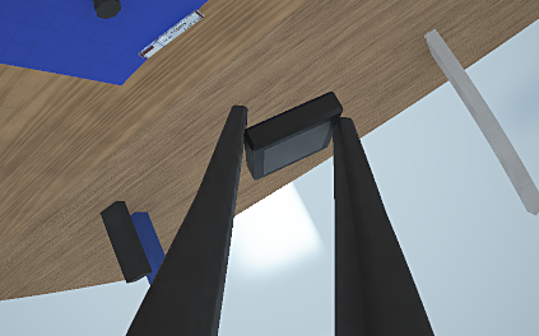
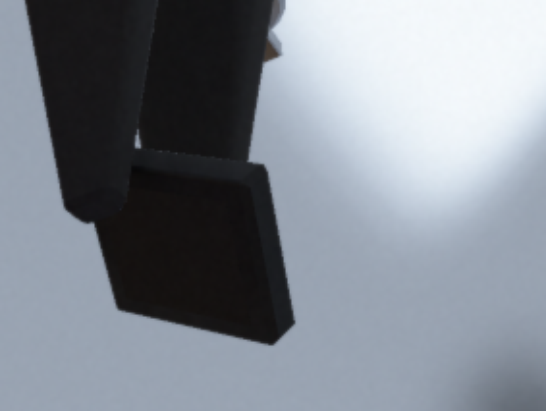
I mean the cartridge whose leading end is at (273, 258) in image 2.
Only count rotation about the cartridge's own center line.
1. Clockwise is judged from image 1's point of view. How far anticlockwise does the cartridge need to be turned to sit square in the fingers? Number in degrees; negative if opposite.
-31
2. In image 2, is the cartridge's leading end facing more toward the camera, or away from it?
Toward
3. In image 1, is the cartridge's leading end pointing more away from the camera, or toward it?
Away
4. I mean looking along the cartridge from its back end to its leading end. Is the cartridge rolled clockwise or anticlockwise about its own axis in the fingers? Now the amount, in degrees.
Anticlockwise, 31 deg
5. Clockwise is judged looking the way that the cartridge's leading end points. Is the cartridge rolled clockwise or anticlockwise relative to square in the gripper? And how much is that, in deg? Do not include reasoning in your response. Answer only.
Anticlockwise, 31 deg
